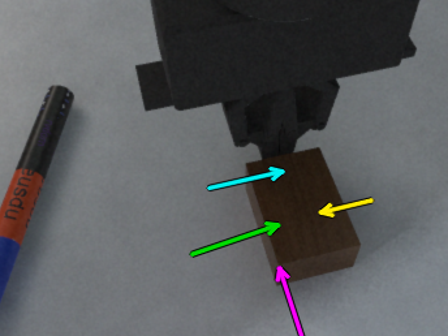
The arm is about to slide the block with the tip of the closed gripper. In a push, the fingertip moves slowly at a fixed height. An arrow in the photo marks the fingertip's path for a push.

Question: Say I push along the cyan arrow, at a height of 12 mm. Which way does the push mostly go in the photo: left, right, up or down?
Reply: right

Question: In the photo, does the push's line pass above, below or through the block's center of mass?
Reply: Above it

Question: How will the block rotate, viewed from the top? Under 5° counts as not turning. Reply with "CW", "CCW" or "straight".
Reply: CW
